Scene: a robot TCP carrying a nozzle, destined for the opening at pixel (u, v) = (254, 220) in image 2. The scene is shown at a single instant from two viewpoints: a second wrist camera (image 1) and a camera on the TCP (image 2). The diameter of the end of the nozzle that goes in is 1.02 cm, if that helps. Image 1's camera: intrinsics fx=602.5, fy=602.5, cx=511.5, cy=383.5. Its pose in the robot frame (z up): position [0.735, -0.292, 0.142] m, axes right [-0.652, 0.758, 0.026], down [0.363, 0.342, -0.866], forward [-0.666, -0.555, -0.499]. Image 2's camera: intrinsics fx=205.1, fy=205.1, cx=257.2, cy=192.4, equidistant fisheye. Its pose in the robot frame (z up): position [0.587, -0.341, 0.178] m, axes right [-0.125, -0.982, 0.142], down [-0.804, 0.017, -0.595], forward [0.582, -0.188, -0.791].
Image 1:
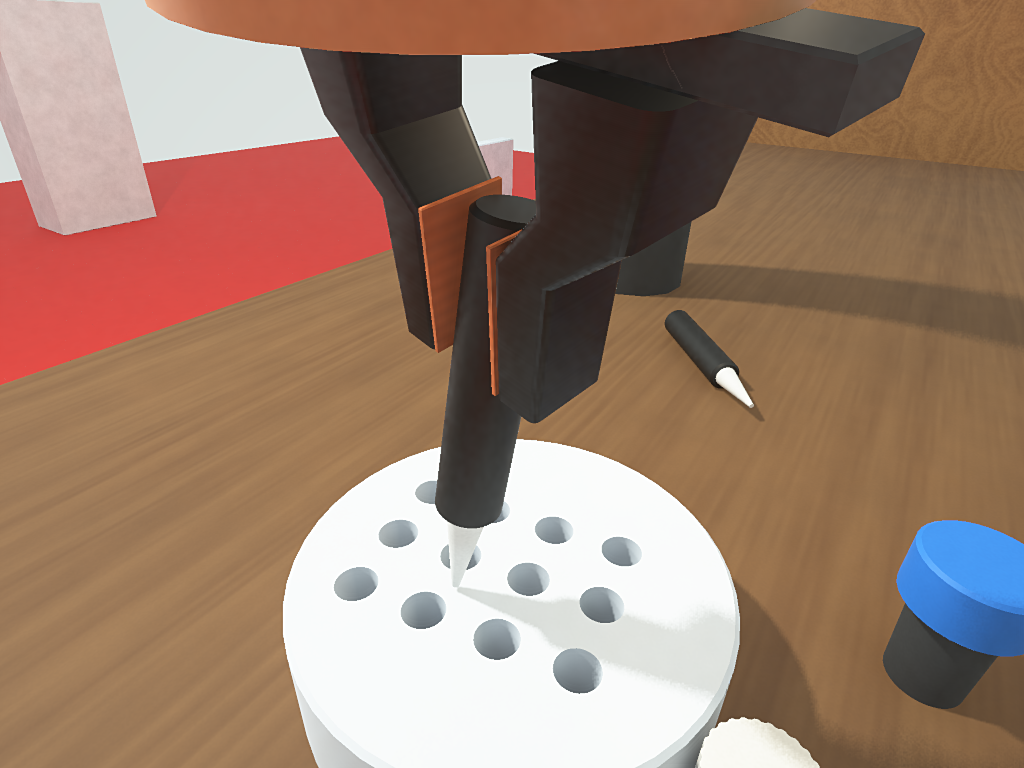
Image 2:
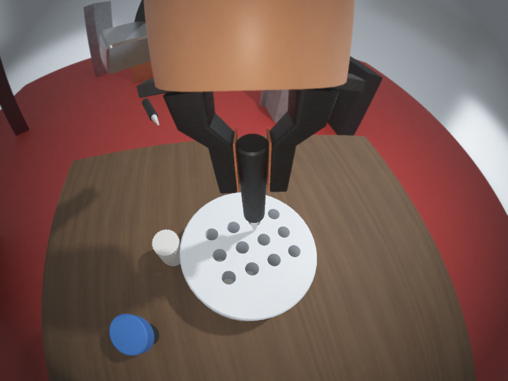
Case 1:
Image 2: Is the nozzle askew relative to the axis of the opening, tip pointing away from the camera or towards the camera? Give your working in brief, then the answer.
If it were straight, the nozzle would be seen about 28° from end-on
It's seen about 24° from end-on
Its top leans 28 - 24 = 4° towards the camera, so its tip points away from the camera
Answer: away
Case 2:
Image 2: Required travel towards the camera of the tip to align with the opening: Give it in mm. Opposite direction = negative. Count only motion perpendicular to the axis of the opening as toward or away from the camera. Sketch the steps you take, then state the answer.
Image 2: tip at (254, 229), opening at (254, 220)
Image 1: tip at (455, 584), opening at (423, 609)
Let g be the gap along the axis, d the offset away from image 2's camera, and s the offset to the right in image 2
s ≈ 2.4 mm
In image 2 it looks -7.6 mm out along the axis: 0.5 g + 0.87 d - 0.01 s = -7.6
In image 1 it looks 5.0 mm out along the axis: 0.64 g - 0.24 d + 0.73 s = 5.0
Solving: g = 1.5 mm, d = -9.6 mm
Answer: -9.6
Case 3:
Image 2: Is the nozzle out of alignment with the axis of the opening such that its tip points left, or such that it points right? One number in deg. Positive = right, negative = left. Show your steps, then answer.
Tip at (254, 229)
50 mm back along its center line: (253, 197)
If it were straight, that would be at (264, 195)
The difference has a component of 9.9 px left
At about 1.57 px/mm, that's 9.9 / 1.57 = 6.3 mm
Its top leans asin(6.3 / 50) = 7° that way, so its tip points right
Answer: 7
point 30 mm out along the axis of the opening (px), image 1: (417, 515)
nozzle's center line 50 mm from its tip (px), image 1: (480, 429)
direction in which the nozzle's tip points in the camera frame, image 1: [-0.15, 0.82, 0.56]
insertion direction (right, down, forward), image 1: [-0.03, 0.87, 0.50]
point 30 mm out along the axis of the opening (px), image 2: (259, 201)
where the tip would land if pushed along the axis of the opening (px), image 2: (254, 230)
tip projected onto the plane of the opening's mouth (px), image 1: (455, 588)
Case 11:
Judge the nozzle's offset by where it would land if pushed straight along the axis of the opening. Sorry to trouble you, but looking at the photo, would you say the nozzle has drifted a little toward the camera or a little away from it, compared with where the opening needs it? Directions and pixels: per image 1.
away
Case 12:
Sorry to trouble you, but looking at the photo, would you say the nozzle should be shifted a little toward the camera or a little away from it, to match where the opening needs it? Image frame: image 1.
toward
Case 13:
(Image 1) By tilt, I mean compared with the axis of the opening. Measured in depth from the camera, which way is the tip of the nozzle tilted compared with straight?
Away from the camera
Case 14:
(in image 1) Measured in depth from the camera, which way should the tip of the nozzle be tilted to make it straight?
Toward the camera
